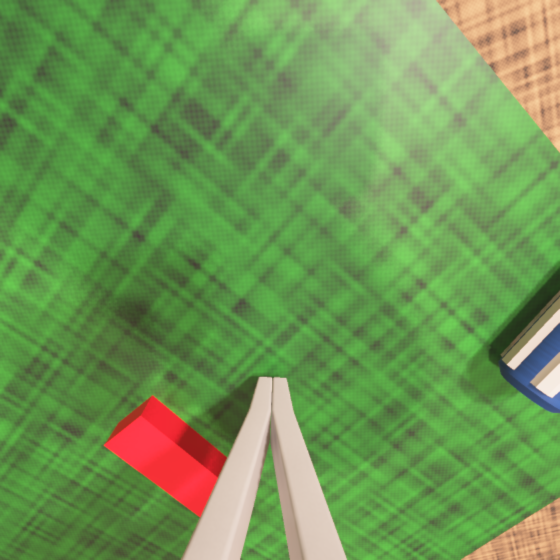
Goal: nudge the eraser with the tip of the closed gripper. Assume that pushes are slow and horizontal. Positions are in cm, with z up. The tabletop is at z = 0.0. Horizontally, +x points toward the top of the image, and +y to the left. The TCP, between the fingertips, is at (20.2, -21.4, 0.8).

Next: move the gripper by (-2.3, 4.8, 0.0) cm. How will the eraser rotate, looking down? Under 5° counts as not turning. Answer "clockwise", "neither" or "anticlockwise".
anticlockwise

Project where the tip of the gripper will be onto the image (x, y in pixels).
(153, 441)

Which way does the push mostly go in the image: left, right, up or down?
left
